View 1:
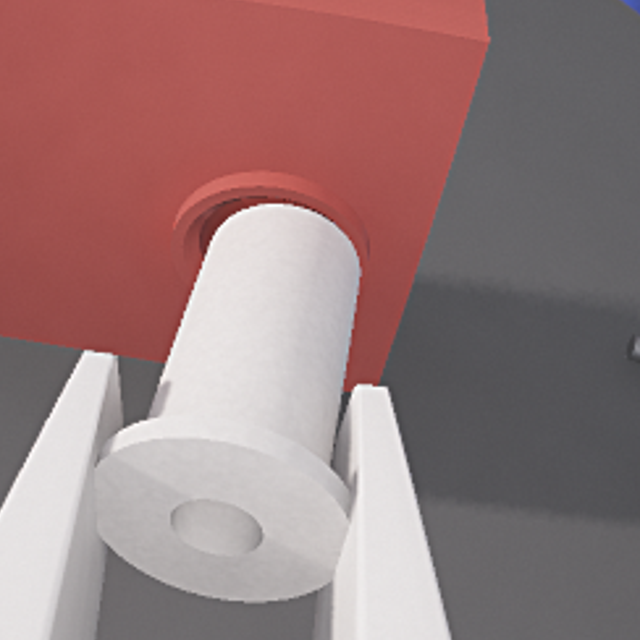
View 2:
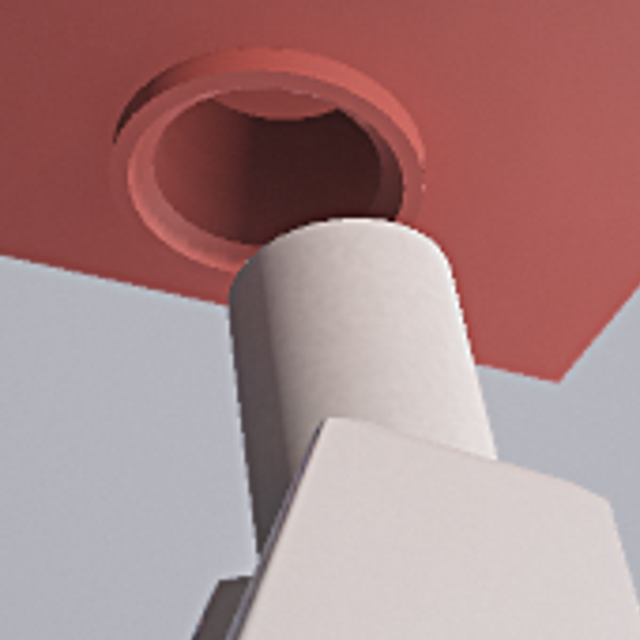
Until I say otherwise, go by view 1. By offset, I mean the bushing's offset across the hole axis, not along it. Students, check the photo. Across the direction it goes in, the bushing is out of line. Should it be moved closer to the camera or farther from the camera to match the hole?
Farther
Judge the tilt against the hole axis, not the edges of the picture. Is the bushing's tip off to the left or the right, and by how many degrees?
The right, 4°
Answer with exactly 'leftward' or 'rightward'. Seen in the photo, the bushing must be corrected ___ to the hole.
leftward
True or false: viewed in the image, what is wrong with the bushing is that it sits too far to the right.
True
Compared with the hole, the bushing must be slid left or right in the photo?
Left
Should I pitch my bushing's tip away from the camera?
No.
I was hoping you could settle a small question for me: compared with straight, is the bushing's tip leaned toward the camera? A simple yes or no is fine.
No
